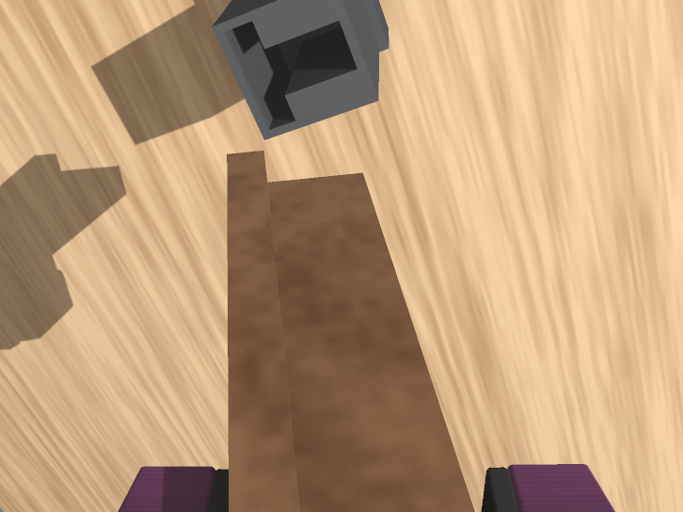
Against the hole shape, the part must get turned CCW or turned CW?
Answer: CCW
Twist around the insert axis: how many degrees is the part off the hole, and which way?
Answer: 19°, clockwise
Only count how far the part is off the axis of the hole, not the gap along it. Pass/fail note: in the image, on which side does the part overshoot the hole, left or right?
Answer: Right
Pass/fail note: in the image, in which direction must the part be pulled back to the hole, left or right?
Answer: Left
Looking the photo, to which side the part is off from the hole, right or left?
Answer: Right
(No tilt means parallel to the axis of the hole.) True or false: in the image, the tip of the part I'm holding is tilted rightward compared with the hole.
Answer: False
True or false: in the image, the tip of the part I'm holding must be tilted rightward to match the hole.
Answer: True
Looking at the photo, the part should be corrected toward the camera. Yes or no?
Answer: Yes
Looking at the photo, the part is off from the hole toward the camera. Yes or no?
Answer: No
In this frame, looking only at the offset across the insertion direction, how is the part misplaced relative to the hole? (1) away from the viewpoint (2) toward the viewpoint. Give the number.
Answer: 1
